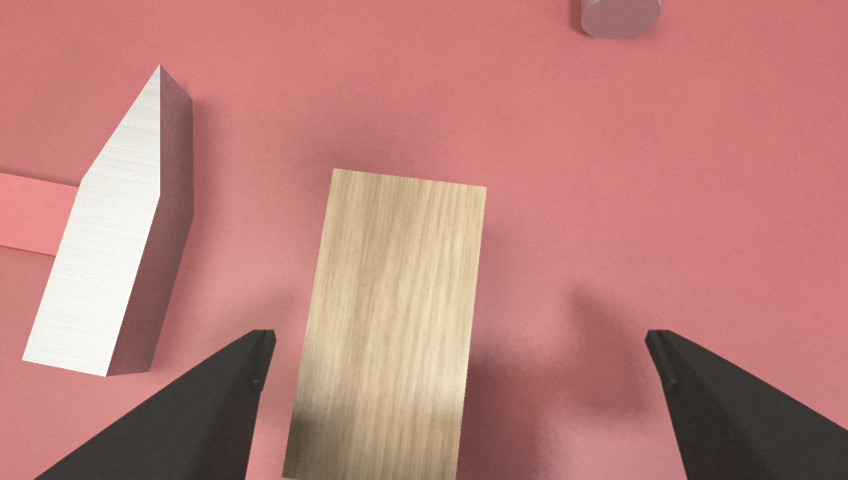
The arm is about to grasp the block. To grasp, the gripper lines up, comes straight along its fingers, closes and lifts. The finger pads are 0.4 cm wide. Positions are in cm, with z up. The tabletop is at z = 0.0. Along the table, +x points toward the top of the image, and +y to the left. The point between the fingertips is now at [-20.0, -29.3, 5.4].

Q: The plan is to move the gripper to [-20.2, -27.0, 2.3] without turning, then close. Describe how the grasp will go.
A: It's held firmly, and lifts cleanly.
